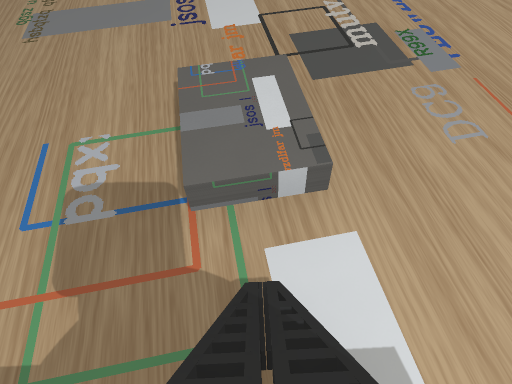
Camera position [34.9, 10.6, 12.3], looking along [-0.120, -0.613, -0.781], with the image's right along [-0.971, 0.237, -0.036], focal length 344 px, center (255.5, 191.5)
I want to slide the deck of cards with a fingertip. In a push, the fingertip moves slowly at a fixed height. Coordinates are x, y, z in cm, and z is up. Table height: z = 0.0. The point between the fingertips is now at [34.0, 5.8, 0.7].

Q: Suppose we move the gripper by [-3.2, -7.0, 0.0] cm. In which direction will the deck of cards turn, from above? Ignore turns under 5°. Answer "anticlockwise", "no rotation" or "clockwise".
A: anticlockwise

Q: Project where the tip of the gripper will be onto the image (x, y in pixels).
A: [291, 140]
